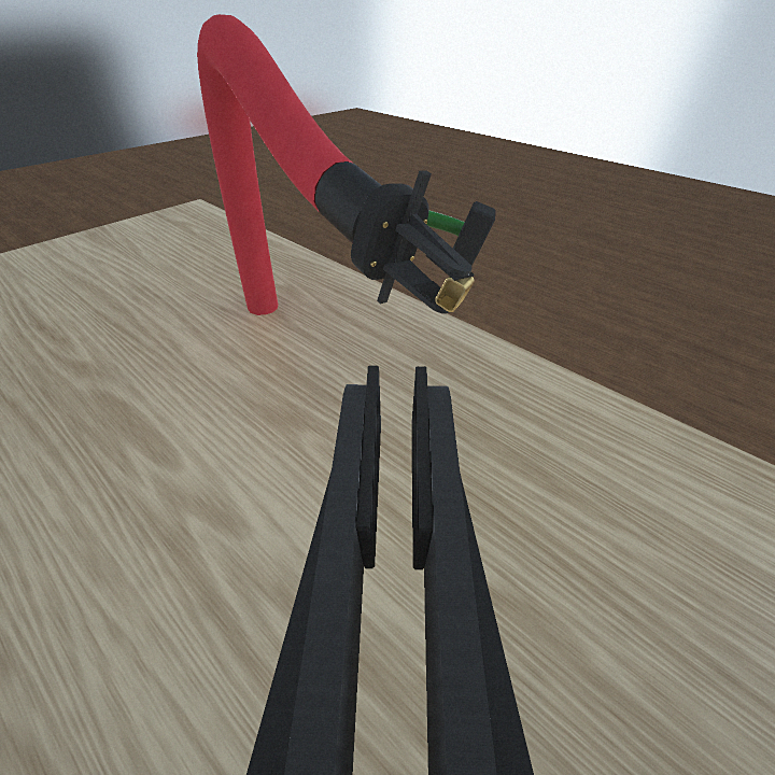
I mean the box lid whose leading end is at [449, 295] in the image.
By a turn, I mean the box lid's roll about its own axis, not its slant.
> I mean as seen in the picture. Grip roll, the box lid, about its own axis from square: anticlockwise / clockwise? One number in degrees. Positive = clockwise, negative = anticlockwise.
4
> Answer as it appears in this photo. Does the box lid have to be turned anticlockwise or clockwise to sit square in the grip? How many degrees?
Anticlockwise, 4°
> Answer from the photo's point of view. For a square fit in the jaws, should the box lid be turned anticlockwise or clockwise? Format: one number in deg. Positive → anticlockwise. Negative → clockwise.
4
